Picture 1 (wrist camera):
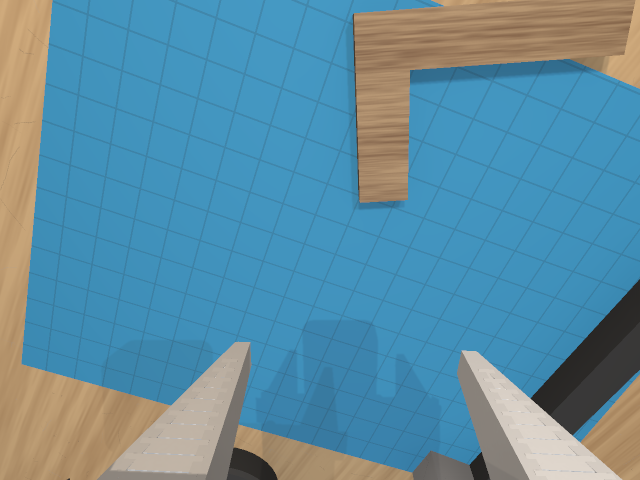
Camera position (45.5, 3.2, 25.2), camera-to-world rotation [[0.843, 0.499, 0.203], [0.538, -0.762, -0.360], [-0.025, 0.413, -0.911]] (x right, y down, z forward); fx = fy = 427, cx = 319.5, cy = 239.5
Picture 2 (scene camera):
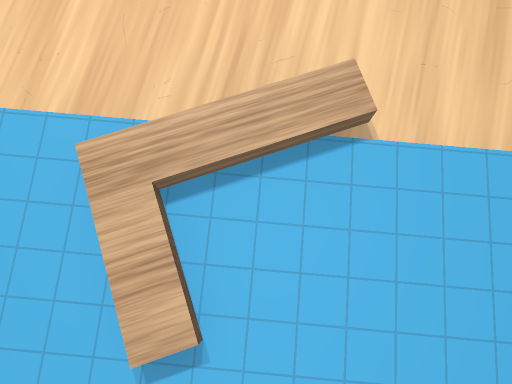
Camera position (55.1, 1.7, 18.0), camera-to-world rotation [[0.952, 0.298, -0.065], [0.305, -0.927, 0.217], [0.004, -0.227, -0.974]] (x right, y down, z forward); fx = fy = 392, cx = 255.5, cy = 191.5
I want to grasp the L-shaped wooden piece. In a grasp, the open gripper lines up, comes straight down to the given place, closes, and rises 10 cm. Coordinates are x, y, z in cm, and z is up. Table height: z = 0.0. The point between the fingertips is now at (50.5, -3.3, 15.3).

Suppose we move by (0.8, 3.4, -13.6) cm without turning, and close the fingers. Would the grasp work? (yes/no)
no

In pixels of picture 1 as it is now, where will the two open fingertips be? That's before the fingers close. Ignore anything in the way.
(335, 158) and (444, 162)
